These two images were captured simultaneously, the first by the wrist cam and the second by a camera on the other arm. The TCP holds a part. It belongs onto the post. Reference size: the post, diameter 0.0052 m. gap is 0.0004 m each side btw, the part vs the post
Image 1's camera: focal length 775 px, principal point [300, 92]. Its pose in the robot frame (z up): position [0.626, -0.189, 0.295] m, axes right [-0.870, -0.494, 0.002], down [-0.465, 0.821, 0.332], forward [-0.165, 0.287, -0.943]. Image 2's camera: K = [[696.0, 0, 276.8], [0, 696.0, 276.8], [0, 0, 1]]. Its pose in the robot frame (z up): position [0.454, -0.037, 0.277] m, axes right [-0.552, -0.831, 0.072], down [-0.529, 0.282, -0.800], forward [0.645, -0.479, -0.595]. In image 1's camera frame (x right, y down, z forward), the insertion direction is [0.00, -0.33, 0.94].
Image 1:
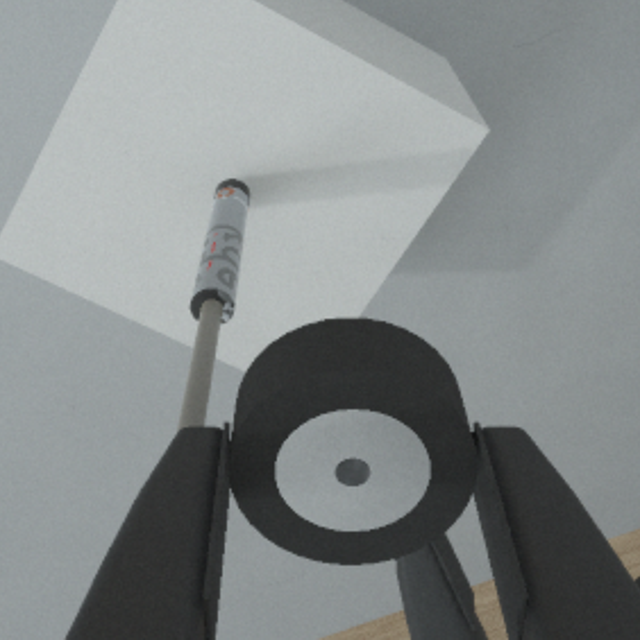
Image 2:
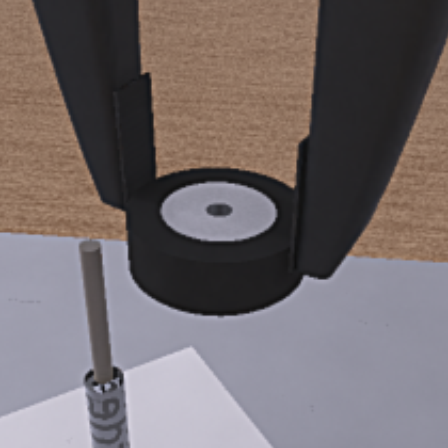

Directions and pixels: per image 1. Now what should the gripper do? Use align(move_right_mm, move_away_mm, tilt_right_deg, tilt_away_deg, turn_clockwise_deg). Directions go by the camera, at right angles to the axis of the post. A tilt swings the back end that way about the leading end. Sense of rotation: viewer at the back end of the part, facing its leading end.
align(-29.3, 11.2, 1, 0, 0)
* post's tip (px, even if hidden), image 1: [187, 448]
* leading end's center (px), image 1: [348, 410]
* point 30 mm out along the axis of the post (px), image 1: [159, 601]
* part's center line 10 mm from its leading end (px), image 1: [351, 452]
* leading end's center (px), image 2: [218, 263]
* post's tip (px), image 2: [89, 245]
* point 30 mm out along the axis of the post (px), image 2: [77, 129]
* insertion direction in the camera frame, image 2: [-0.07, 0.80, 0.60]
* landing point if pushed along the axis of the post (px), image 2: [218, 265]
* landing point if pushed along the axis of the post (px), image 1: [348, 407]
